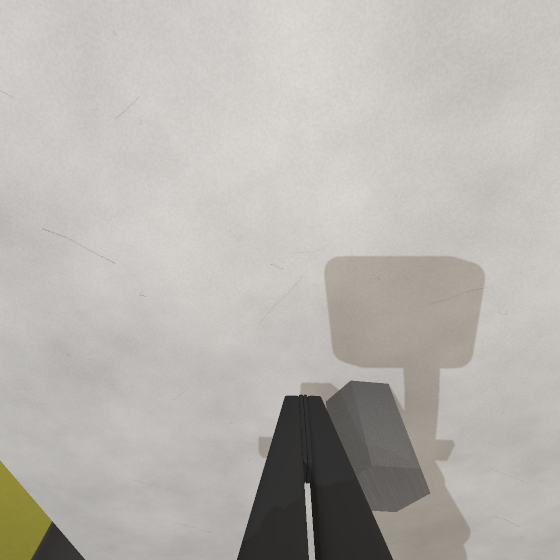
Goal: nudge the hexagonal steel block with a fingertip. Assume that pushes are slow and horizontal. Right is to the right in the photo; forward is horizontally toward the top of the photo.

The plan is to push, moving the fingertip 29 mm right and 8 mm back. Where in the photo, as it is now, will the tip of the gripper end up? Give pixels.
[371, 419]

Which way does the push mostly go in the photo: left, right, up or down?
right

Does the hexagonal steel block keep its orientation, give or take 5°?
No.
